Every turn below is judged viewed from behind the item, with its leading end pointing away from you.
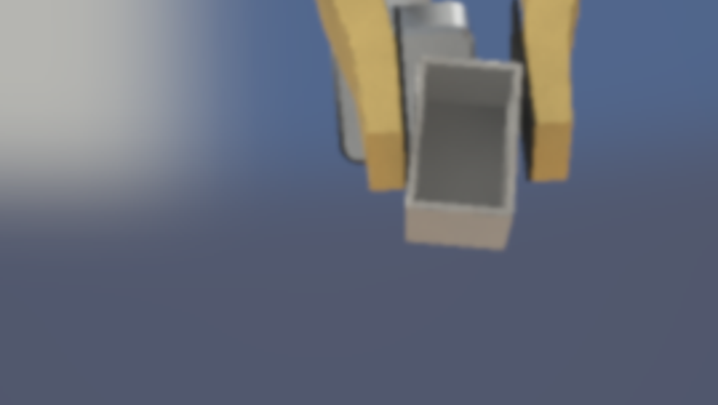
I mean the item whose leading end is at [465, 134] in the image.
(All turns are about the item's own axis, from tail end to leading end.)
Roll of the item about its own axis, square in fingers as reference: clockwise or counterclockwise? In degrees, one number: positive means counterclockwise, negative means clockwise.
8.5
